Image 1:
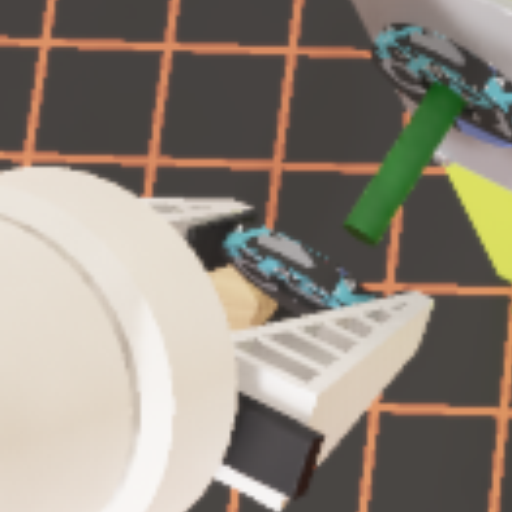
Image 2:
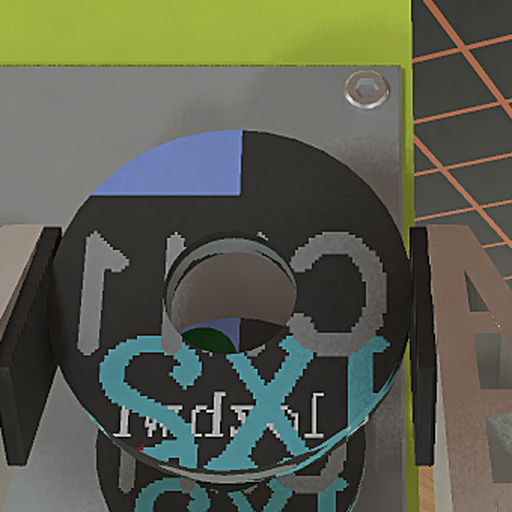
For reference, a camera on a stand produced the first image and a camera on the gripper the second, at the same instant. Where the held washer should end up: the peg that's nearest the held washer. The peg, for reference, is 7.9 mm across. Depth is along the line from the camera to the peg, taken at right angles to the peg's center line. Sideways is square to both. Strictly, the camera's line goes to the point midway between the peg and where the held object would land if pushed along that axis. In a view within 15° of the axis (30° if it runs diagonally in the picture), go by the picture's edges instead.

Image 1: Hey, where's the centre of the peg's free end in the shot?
(359, 235)
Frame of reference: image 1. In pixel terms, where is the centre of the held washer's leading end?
(313, 273)
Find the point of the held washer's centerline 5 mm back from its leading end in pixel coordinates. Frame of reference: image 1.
(301, 293)
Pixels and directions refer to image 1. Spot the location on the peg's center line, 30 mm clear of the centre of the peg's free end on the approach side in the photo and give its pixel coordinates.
(282, 356)
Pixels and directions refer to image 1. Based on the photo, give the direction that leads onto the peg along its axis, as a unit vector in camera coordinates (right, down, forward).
[0.47, -0.85, 0.24]
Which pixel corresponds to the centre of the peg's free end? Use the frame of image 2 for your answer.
(201, 360)
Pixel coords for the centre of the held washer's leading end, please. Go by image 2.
(234, 311)
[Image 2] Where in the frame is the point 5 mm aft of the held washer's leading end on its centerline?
(230, 293)
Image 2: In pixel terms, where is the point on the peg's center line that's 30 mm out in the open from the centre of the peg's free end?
(164, 254)
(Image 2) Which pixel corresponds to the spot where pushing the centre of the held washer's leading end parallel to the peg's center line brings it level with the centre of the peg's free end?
(243, 346)
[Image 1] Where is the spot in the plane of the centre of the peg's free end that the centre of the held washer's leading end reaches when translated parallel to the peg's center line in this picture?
(342, 228)
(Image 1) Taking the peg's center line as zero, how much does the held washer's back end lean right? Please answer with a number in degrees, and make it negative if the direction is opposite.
-0.4
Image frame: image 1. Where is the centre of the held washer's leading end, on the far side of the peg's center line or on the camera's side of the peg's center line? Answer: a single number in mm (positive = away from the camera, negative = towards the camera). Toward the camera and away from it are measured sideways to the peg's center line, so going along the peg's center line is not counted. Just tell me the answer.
3.3
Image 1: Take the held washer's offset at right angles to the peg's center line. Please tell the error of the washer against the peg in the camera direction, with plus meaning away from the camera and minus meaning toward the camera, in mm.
+3.3 mm
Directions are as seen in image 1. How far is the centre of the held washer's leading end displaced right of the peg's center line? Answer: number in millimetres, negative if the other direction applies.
-3.6
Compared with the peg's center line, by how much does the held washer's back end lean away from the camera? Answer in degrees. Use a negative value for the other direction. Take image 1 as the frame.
-0.2
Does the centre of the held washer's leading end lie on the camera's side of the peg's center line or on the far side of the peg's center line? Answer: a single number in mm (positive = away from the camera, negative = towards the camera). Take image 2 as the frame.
0.1
